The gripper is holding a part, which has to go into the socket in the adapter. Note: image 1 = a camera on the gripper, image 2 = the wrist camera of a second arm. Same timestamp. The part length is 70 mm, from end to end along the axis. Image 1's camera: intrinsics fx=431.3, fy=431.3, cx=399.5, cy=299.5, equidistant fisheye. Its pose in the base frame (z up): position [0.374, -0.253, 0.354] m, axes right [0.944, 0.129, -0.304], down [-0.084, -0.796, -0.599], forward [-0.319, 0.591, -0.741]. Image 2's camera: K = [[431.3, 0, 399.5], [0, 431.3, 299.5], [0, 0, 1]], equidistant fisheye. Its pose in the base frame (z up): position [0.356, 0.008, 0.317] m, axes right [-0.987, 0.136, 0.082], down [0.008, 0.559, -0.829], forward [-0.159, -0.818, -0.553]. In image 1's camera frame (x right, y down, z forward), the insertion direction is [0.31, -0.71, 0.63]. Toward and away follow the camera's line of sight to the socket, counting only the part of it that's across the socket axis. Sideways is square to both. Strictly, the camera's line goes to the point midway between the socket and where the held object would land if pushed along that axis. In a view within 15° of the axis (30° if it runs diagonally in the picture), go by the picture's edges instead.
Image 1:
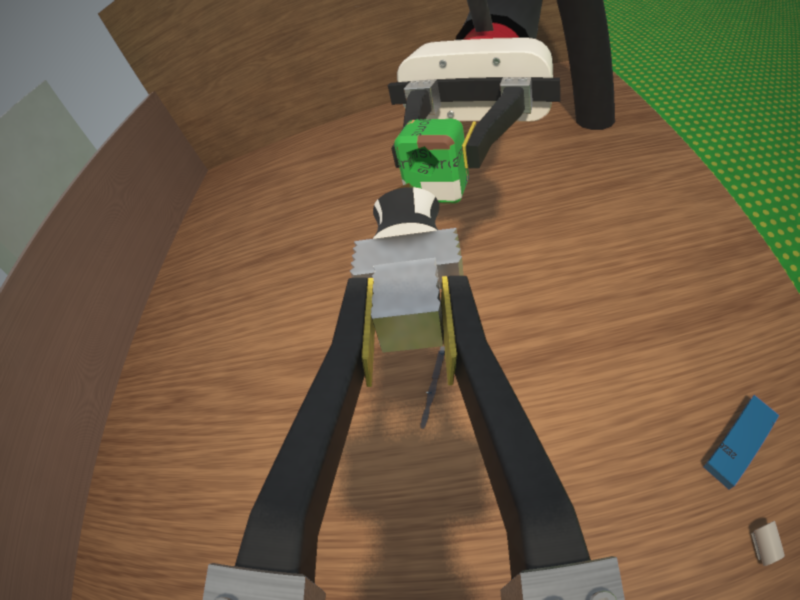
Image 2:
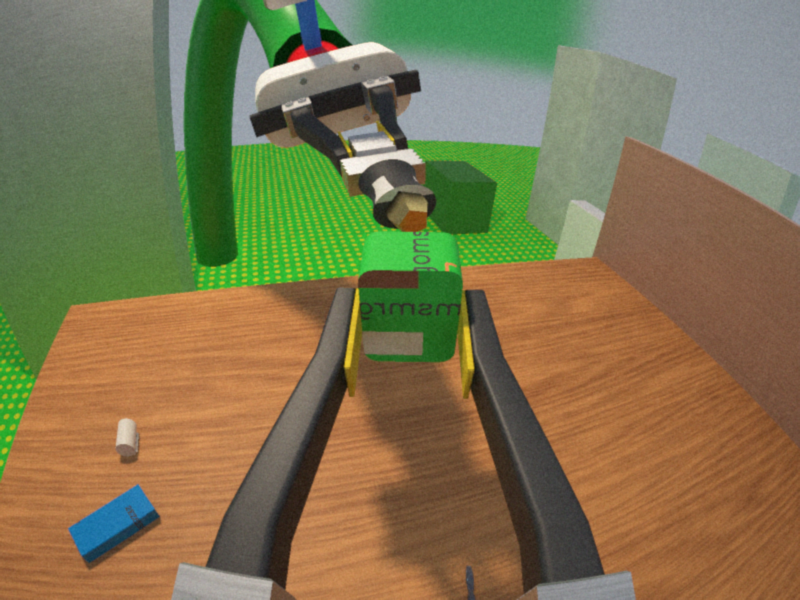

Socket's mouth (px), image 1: (422, 161)
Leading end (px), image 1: (405, 195)
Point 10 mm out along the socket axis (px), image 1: (415, 173)
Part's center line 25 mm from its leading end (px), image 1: (406, 232)
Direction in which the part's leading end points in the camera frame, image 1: [0.00, -0.68, 0.73]
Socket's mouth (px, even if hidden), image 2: (415, 260)
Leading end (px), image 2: (414, 222)
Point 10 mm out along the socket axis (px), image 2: (415, 241)
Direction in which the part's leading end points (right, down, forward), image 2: [0.30, 0.65, -0.70]
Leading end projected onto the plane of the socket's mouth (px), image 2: (414, 264)
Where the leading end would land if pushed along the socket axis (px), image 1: (423, 165)
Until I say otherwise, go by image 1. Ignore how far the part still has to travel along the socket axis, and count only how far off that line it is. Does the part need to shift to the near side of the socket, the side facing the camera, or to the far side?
near
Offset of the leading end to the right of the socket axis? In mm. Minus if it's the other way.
1
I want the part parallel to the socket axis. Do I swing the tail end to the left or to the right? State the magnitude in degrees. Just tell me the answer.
Left, 14°
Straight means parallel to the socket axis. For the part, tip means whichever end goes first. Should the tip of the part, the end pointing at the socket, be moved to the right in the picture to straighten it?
Yes
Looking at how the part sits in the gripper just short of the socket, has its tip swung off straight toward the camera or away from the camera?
Its tip has swung 12° away from the camera.
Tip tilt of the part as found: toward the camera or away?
As found, the tip is tilted 12° away from the camera.
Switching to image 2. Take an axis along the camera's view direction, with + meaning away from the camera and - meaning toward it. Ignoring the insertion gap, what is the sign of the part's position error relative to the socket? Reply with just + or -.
+
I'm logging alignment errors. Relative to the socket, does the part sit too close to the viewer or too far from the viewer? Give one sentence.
It sits too far from the viewer.
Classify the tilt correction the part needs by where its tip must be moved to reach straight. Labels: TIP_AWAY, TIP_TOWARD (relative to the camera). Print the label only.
TIP_TOWARD
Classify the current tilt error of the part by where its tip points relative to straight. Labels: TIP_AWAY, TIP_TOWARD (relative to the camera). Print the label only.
TIP_AWAY
